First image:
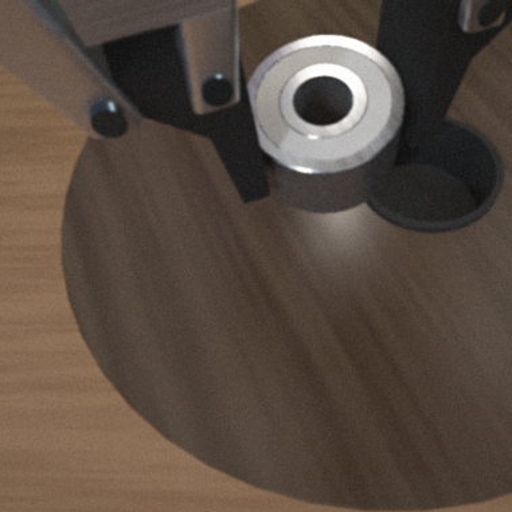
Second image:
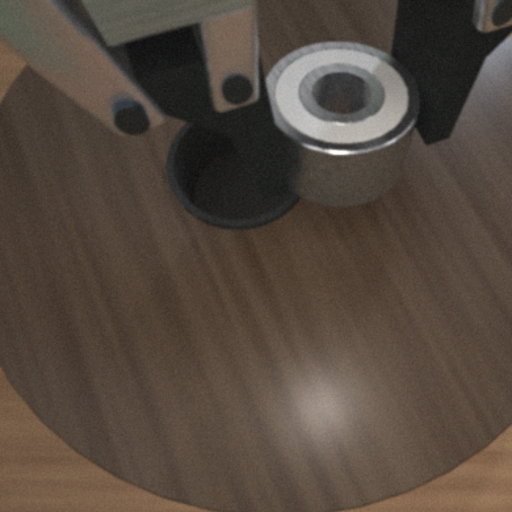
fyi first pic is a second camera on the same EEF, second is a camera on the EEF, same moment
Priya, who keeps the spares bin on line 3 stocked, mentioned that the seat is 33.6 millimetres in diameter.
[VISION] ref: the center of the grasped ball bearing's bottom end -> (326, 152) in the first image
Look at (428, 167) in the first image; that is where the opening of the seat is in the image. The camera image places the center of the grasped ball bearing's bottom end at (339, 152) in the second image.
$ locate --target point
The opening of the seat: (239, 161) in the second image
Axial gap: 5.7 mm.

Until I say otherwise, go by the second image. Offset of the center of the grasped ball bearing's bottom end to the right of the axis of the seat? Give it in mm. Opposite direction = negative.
25.5
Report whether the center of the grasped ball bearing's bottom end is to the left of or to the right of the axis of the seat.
right
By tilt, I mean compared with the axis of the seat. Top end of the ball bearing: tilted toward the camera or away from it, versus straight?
Away
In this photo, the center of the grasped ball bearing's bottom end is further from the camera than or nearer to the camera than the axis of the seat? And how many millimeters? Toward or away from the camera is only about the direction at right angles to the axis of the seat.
nearer, 4.5 mm
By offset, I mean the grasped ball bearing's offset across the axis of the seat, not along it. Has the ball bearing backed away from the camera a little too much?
No
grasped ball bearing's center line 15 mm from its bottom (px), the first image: (323, 104)
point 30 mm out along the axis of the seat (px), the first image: (461, 46)
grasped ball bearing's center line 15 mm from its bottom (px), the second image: (341, 97)
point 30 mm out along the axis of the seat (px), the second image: (204, 58)
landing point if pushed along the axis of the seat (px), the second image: (338, 166)
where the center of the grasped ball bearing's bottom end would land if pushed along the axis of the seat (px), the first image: (327, 169)
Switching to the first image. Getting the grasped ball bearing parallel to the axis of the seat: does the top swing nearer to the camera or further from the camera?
further
